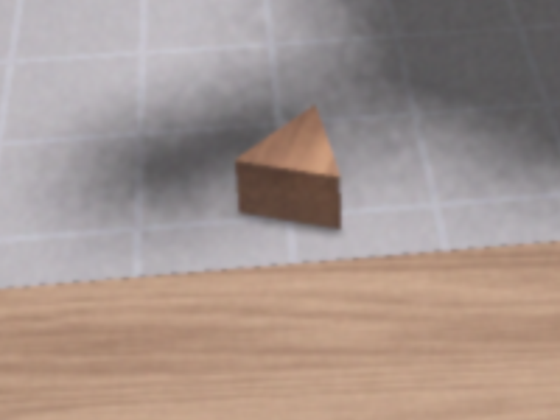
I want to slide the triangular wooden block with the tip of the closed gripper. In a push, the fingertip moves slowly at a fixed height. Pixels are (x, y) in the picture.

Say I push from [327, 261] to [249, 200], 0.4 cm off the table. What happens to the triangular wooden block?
It slides, and turns clockwise by about 25° (seen from above).
